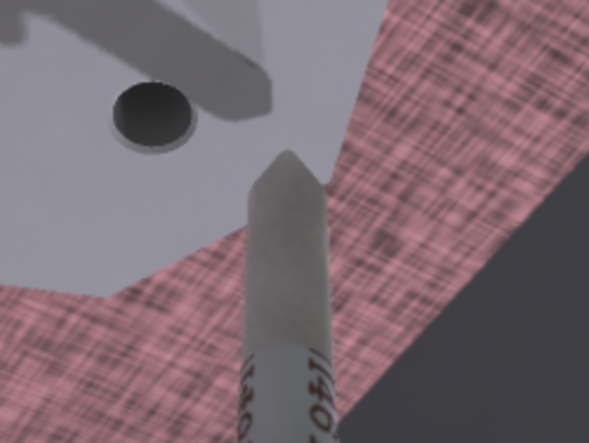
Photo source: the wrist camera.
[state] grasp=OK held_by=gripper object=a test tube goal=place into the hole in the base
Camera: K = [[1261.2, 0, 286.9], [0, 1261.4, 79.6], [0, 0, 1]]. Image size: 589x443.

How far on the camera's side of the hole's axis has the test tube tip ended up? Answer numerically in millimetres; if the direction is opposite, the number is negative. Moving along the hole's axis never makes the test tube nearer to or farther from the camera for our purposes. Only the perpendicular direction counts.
-1.4

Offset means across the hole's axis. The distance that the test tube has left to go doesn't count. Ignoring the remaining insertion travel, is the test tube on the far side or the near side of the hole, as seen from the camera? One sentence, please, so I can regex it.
It is on the far side.

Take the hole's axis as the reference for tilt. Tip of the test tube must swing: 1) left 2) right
1

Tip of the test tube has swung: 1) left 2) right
2
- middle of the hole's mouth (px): [152, 118]
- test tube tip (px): [287, 157]
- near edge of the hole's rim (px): [149, 85]
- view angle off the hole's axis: 35°
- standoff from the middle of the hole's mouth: 6.8 mm
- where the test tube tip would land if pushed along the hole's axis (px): [283, 122]
